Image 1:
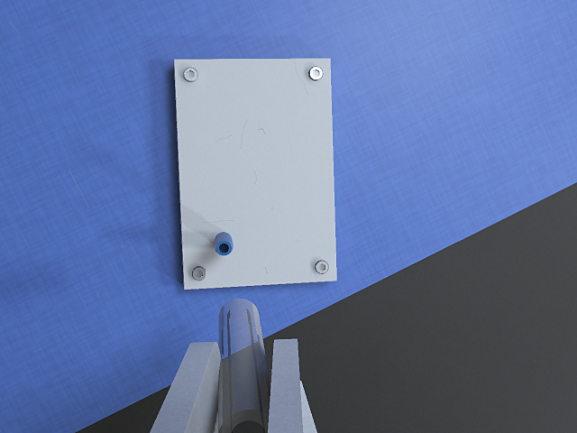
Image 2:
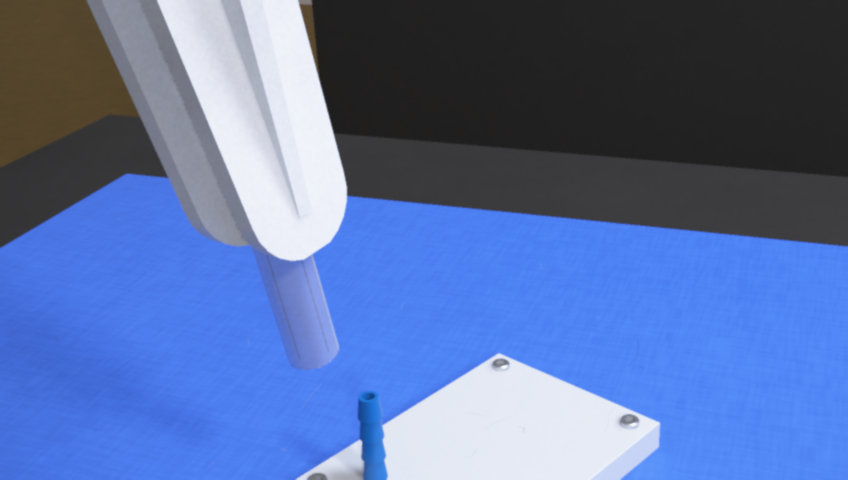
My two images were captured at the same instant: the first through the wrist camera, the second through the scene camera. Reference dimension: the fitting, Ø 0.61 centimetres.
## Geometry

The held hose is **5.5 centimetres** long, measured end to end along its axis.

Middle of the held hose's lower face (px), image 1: (238, 316)
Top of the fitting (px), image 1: (223, 248)
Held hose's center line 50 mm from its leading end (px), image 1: (247, 421)
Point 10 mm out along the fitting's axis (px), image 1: (224, 252)
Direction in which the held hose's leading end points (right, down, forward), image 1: [-0.13, -0.23, 0.97]
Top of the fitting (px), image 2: (368, 396)
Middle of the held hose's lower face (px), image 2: (313, 353)
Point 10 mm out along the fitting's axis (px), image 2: (365, 359)
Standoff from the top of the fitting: 20.6 mm
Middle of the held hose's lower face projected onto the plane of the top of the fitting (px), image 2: (322, 434)
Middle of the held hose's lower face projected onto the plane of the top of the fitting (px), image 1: (236, 301)
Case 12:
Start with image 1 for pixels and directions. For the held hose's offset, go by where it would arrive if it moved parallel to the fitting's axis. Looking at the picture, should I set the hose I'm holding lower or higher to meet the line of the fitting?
higher
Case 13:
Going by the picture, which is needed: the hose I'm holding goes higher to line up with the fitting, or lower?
higher
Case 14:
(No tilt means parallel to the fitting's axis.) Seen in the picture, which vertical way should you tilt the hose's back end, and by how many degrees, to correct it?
Up, 10°
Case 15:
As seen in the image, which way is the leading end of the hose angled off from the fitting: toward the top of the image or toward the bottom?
top
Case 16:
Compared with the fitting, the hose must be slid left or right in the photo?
Left
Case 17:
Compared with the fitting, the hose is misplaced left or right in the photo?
Right
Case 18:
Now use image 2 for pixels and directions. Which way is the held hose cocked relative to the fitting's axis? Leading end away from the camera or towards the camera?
Away
